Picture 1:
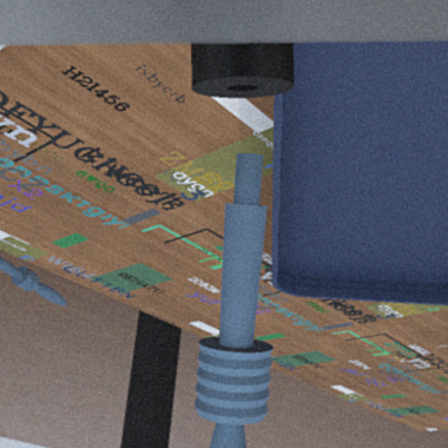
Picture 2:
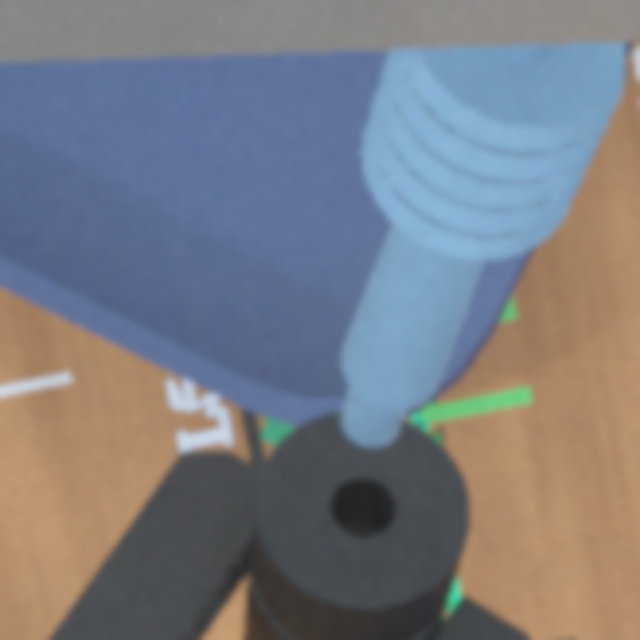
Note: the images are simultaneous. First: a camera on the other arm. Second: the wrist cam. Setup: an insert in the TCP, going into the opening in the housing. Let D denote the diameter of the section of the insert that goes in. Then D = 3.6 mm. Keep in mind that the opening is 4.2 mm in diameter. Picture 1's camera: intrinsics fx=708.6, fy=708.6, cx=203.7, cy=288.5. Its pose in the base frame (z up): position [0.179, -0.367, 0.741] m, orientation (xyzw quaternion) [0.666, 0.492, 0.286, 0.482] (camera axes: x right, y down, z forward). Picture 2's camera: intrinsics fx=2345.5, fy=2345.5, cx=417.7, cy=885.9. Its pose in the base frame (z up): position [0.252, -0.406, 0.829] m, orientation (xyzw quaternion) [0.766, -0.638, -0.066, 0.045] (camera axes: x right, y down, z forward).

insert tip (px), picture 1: (250, 154)
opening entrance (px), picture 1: (242, 88)
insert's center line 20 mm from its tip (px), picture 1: (239, 299)
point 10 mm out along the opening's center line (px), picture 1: (243, 163)
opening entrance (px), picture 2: (363, 507)
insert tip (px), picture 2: (370, 421)
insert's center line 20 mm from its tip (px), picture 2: (441, 236)
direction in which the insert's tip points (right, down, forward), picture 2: [-0.20, 0.29, 0.94]
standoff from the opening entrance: 9 mm
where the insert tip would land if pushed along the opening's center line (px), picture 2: (358, 485)
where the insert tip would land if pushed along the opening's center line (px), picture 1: (249, 89)

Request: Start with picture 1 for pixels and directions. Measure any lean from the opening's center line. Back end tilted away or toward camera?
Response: away

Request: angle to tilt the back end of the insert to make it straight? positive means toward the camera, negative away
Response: +3°

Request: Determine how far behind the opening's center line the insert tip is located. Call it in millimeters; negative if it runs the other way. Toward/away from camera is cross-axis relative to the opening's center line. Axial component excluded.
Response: 1

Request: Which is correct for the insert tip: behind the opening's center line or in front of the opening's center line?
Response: behind

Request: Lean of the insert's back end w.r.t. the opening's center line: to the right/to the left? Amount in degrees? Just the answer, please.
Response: left, 5 deg

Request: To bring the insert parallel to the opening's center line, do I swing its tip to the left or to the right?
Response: left

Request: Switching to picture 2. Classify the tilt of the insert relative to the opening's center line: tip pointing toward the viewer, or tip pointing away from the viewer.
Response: toward
